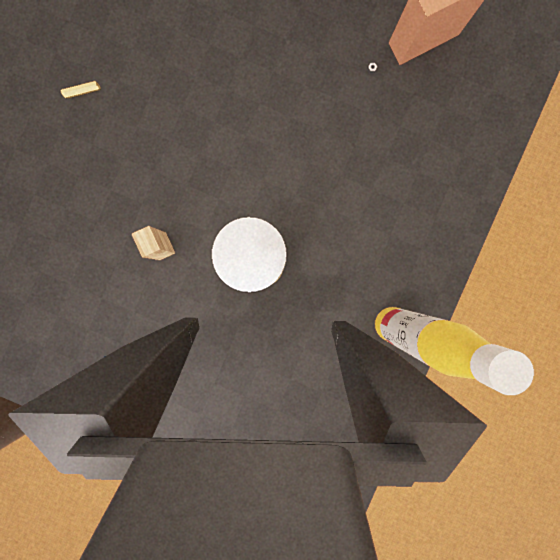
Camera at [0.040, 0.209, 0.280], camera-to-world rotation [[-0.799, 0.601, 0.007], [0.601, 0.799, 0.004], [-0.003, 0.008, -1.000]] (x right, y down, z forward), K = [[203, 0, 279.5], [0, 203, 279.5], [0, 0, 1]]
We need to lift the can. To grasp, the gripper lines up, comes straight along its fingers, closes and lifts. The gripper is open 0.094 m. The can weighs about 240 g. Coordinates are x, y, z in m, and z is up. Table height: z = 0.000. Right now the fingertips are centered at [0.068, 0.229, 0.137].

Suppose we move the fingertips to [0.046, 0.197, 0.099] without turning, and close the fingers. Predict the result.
It's held firmly, and lifts cleanly.
